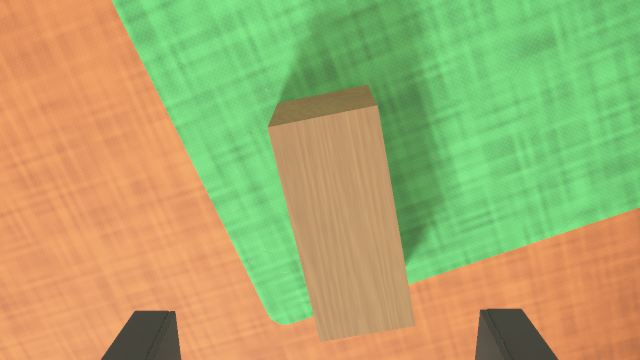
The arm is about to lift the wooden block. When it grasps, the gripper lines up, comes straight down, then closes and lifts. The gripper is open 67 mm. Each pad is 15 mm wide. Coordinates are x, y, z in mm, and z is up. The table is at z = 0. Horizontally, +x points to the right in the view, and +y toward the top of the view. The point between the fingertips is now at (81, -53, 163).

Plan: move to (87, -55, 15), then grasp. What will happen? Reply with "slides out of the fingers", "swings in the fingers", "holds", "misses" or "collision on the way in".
holds

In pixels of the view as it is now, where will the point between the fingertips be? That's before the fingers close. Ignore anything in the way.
(338, 155)

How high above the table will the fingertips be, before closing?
15 mm

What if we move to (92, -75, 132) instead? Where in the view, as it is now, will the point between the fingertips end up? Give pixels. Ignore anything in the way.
(364, 335)

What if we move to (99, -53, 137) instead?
(393, 279)
